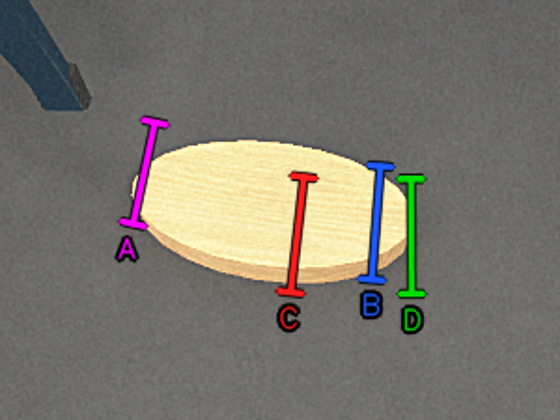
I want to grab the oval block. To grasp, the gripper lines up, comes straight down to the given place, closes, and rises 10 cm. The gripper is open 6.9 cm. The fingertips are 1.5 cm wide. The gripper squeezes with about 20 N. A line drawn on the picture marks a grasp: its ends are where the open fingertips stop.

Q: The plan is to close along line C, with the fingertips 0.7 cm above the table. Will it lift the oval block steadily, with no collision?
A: No
